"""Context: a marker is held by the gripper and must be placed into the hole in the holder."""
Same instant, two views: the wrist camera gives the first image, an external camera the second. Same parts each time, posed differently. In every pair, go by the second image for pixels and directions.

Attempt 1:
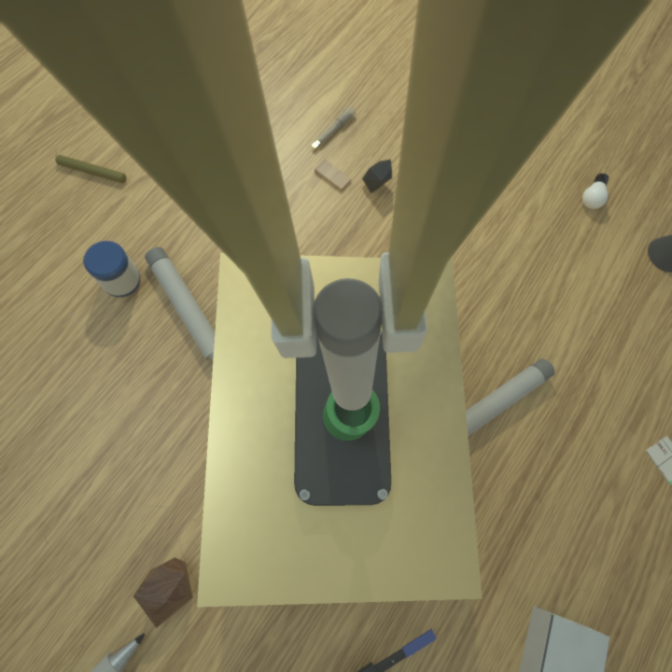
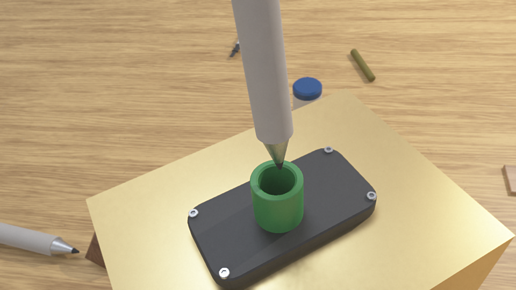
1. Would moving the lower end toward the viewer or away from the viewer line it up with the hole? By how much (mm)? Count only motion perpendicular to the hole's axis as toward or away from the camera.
Toward, 2.3 mm
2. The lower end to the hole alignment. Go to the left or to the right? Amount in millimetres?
Left, 2.1 mm
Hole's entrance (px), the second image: [276, 179]
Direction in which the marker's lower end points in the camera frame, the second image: [0.14, 0.76, 0.64]

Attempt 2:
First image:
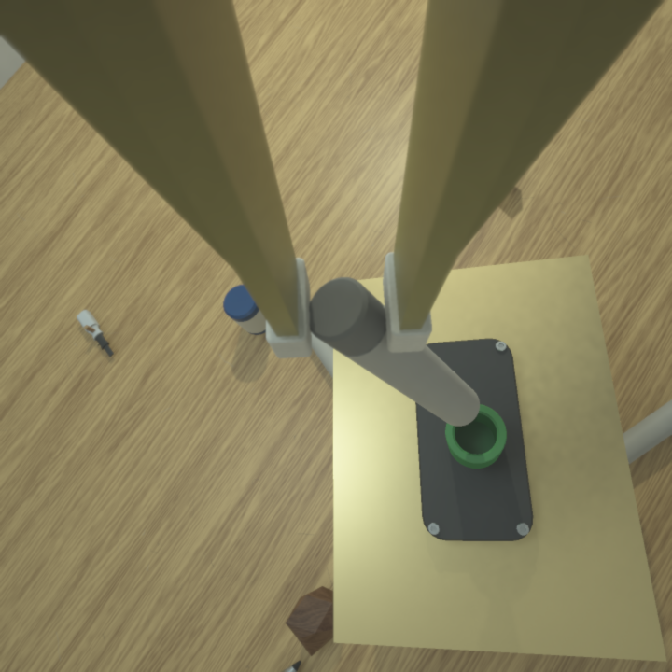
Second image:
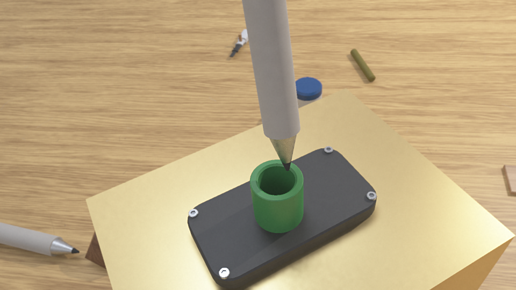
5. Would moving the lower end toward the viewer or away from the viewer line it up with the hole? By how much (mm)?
Toward, 3.4 mm
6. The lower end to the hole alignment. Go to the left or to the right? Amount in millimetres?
Left, 5.8 mm
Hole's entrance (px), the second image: [276, 179]
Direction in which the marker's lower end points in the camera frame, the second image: [0.15, 0.85, 0.51]
